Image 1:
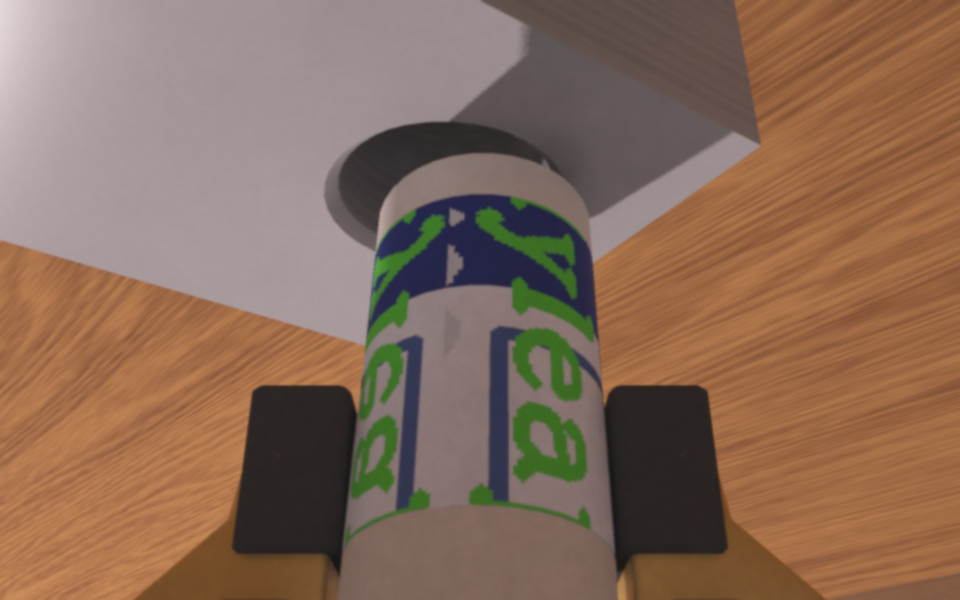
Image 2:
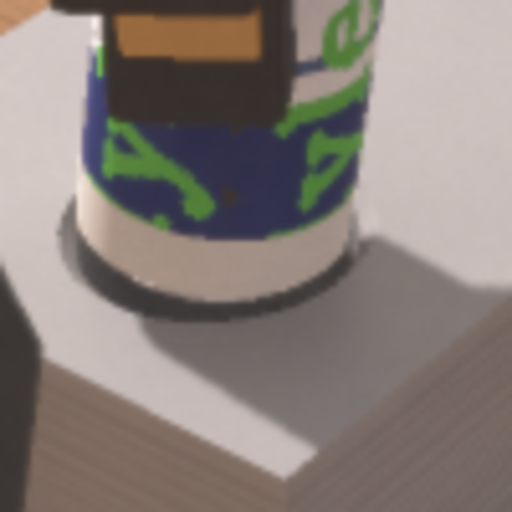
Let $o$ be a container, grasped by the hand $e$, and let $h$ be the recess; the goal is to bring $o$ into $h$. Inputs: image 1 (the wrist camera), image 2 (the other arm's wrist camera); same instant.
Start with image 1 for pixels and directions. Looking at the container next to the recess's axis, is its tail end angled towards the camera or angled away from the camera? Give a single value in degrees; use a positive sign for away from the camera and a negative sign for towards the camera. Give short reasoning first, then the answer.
If it were straight, the container would be seen about 55° from end-on
It's seen about 47° from end-on
Its tail end leans 55 - 47 = 8° towards the camera, so its leading end points away from the camera
=> -8

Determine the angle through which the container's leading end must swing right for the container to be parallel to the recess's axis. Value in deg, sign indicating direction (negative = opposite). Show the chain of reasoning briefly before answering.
Leading end at [484, 219]
30 mm back along its center line: [480, 435]
If it were straight, that would be at [485, 454]
The difference has a component of 5.2 px left
At about 9.7 px/mm, that's 5.2 / 9.7 = 0.5 mm
Its tail end leans asin(0.5 / 30) = 1° that way, so its leading end points right
=> -1

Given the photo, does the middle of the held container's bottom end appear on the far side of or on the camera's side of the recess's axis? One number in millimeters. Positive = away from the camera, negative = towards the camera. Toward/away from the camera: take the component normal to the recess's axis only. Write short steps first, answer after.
Image 1: leading end at [484, 219], recess at [446, 201]
Image 2: leading end at [212, 231], recess at [218, 225]
Let g be the gap along the axis, d the offset away from image 1's camera, and s the offset to the right in image 1
s ≈ 4.6 mm
In image 1 it looks 2.0 mm out along the axis: 0.81 g + 0.59 d - 0.01 s = 2.0
In image 2 it looks -0.6 mm across the axis (right is positive): -0.98 d - 0.19 s = -0.6
Solving: g = 2.7 mm, d = -0.3 mm
=> -0.3

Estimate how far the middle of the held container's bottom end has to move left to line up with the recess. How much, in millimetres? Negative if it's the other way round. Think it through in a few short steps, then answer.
Leading end at [484, 219], recess at [446, 201]
Gap along the axis ≈ 2.7 mm
Pushed straight in, it lands at [484, 200]
Its miss has a component of 38.0 px right
Scale that way ≈ 8.19 px/mm
Offset = 38.0 / 8.19 = 4.6 mm
=> 4.6

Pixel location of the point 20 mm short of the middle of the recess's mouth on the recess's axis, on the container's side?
[443, 347]

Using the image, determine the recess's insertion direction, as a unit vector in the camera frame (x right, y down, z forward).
[0.00, -0.86, 0.50]

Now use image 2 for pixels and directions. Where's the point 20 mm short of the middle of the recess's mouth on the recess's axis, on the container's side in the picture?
[207, 47]

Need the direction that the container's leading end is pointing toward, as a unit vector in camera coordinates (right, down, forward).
[-0.18, 0.86, 0.48]

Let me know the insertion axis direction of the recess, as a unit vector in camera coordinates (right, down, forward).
[-0.04, 0.87, 0.50]

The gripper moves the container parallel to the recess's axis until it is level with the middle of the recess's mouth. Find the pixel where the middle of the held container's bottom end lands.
[213, 255]
